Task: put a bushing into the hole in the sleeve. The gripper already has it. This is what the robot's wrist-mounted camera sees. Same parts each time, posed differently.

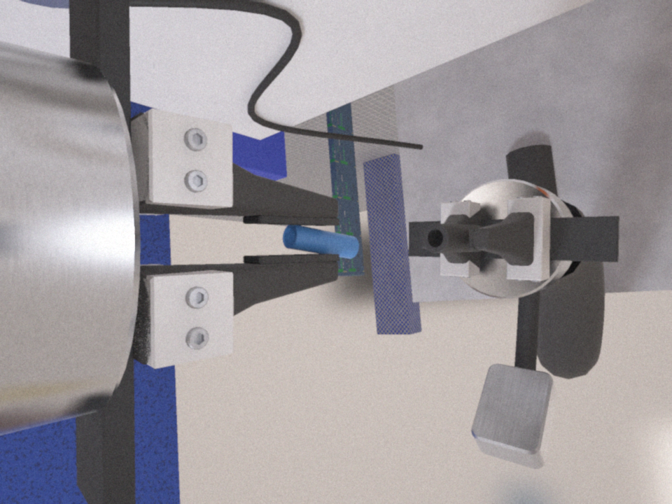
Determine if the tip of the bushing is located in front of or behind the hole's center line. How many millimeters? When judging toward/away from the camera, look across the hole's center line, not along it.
3.9 mm in front
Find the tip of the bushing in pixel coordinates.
(350, 247)

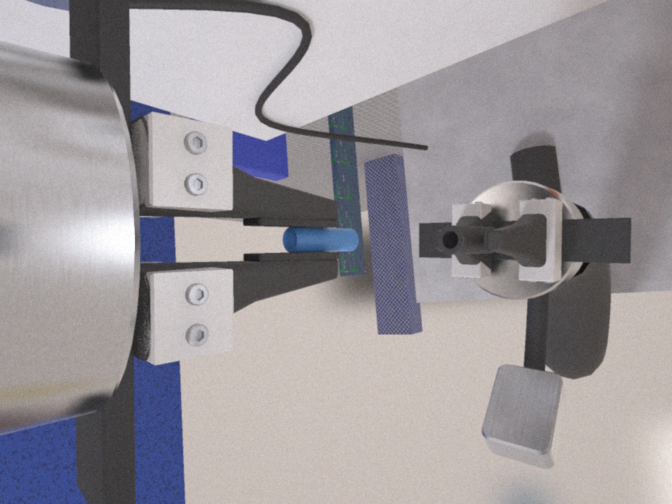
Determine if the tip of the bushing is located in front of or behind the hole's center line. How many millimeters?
0.0 mm
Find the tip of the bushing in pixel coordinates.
(350, 239)

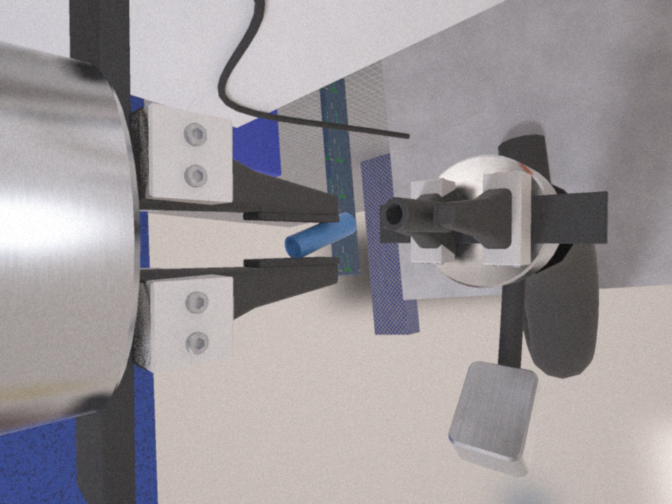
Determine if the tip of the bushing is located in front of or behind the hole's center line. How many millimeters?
0.2 mm behind
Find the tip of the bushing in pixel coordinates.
(347, 223)

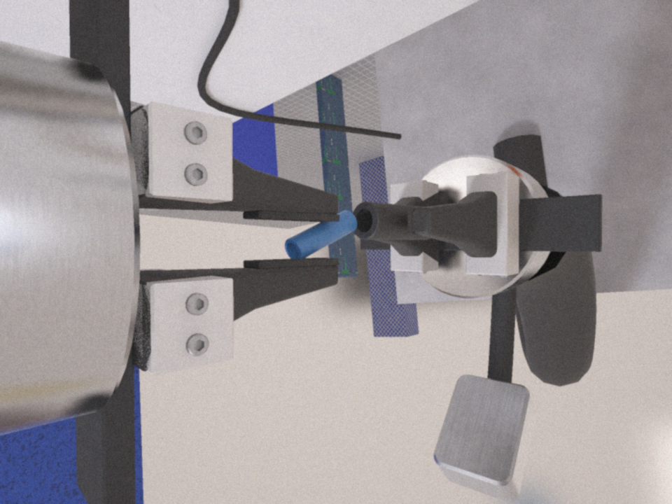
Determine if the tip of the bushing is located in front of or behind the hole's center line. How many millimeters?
3.4 mm behind
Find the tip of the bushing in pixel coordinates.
(348, 220)

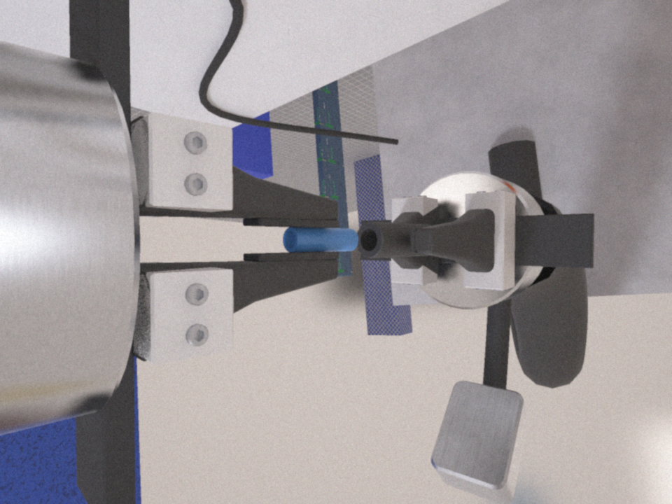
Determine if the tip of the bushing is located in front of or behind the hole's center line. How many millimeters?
0.0 mm
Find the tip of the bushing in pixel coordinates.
(350, 239)

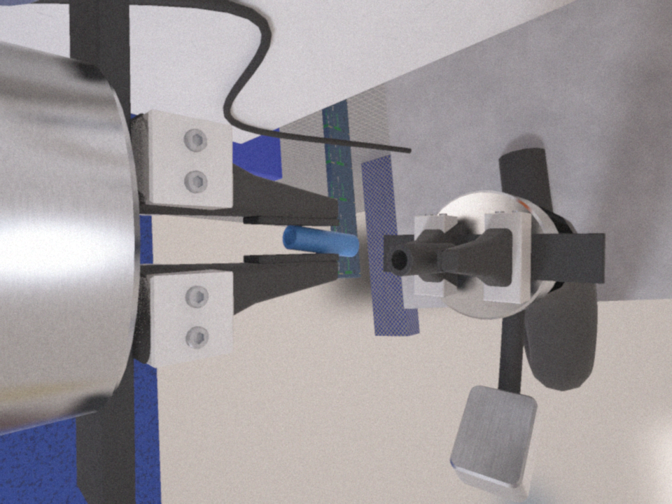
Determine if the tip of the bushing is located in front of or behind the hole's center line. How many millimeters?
3.2 mm in front
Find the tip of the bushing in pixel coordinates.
(351, 245)

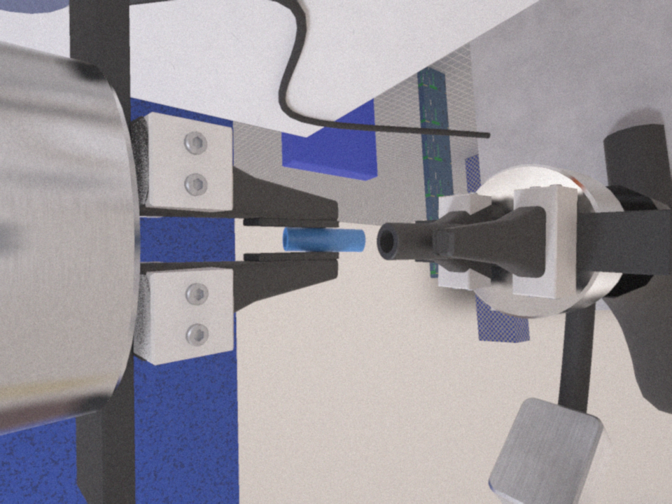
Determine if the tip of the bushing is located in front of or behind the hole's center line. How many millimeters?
1.4 mm behind
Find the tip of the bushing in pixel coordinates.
(361, 240)

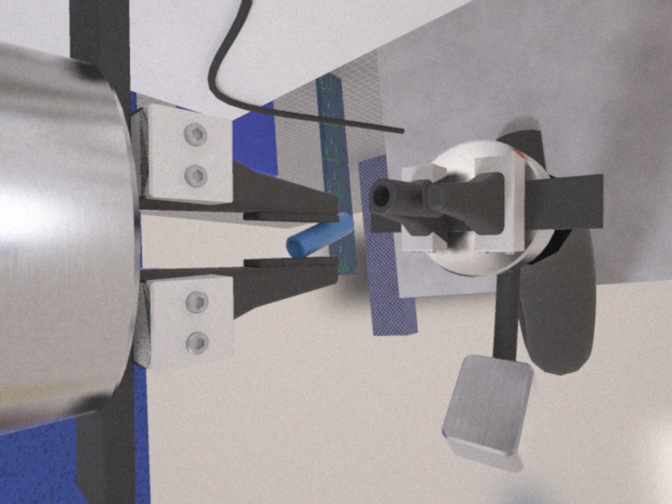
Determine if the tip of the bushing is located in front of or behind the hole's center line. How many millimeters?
1.3 mm behind
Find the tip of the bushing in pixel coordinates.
(345, 223)
